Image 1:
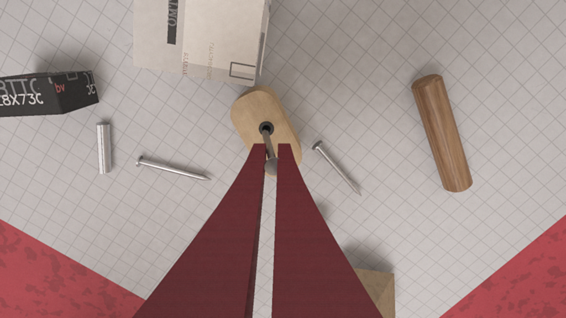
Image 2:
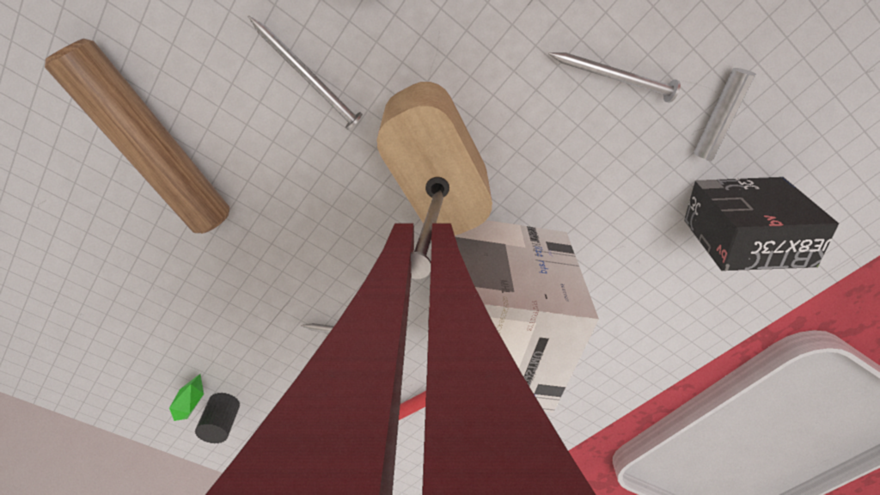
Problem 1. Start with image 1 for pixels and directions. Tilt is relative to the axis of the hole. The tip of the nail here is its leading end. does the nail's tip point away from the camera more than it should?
no

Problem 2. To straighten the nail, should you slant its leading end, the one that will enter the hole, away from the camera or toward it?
away

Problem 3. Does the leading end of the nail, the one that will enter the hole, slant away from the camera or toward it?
toward

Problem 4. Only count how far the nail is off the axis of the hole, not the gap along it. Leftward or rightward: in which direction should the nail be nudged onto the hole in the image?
Rightward

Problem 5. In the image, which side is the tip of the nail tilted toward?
Left

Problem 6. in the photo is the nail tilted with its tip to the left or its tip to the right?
left

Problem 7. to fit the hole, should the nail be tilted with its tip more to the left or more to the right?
right
